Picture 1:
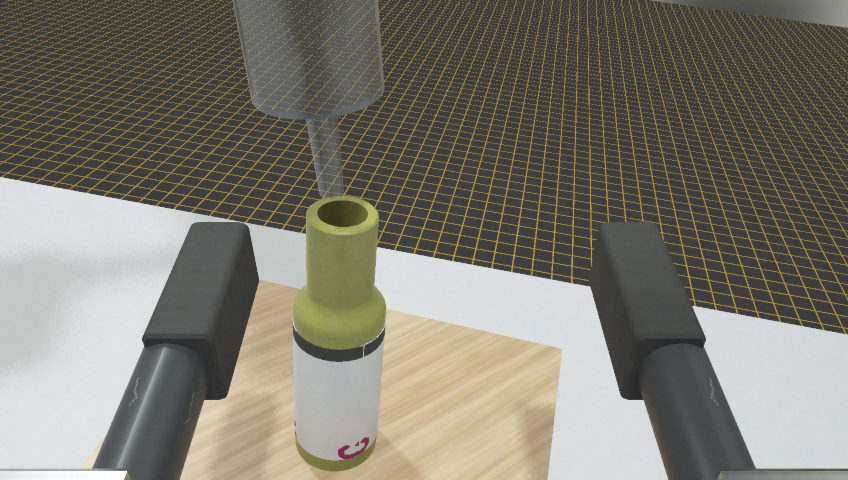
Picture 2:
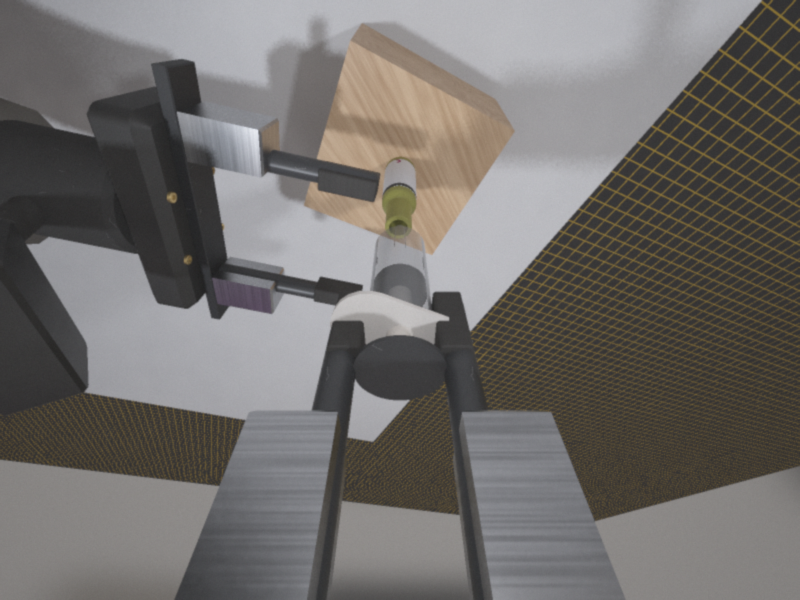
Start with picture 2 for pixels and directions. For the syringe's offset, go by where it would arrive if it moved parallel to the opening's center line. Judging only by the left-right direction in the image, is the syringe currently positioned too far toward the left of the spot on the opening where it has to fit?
No
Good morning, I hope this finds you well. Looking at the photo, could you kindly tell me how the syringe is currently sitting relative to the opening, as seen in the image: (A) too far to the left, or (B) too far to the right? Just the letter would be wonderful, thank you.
B
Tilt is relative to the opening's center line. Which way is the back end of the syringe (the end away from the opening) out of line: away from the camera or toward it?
Toward it
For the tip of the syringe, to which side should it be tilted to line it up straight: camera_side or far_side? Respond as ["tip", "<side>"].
["tip", "camera_side"]
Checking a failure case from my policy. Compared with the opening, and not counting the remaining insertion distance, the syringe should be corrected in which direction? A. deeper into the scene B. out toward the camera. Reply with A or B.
A
